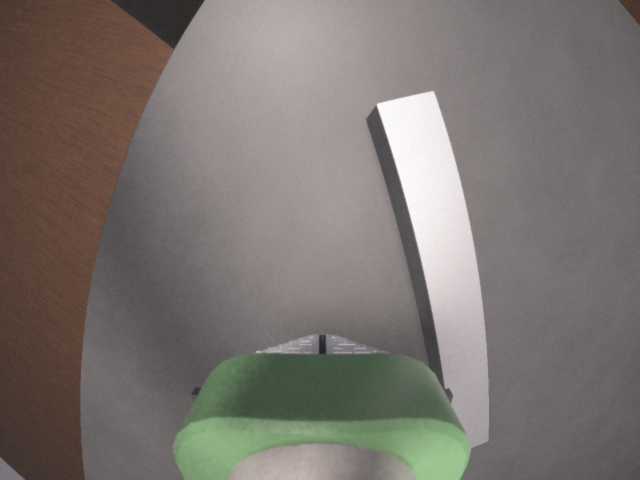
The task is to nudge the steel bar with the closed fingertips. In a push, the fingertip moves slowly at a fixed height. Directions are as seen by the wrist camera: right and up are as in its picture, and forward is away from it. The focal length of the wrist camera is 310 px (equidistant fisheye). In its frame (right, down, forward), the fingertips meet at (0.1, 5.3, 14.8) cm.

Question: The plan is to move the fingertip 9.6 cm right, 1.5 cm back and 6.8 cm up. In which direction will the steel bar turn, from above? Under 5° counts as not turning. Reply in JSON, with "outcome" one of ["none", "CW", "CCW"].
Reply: {"outcome": "CW"}

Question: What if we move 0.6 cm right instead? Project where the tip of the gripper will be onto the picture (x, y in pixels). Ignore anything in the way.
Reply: (334, 346)

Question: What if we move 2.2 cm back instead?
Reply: (322, 363)
